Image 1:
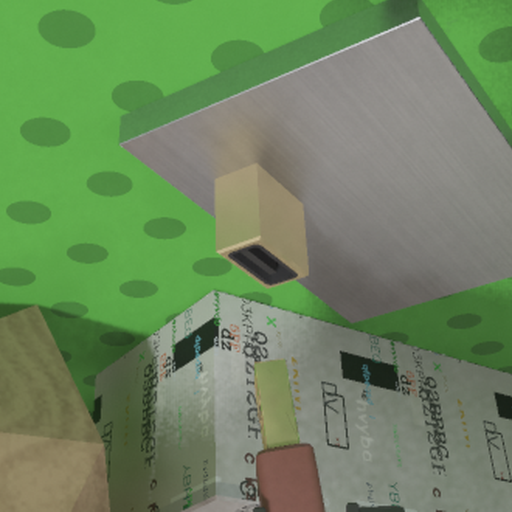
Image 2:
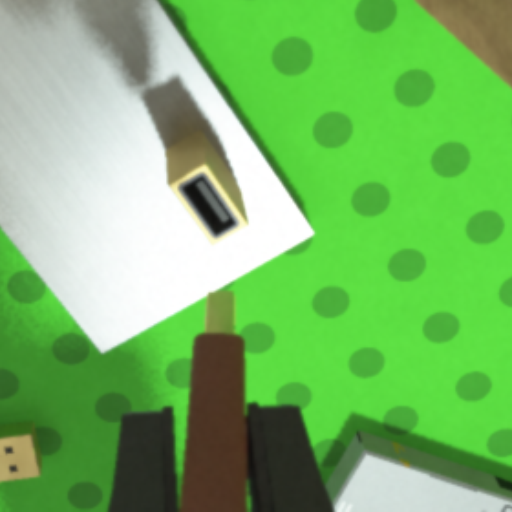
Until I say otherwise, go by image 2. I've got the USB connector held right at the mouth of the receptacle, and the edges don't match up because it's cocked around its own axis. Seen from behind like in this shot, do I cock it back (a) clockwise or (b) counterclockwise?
b

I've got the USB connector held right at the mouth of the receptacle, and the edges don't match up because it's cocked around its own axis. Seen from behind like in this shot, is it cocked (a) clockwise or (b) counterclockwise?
a

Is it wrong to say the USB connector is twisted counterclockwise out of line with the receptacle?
Yes

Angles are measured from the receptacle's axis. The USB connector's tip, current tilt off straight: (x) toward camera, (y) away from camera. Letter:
y

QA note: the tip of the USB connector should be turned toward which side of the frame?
Left

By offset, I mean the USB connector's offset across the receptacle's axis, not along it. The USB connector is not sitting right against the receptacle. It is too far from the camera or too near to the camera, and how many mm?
Too far from the camera, by 8.6 mm.

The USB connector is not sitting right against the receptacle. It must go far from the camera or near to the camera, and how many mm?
Near to the camera, by 8.6 mm.

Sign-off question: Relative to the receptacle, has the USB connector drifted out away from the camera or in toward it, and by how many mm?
Out away from the camera, 8.6 mm
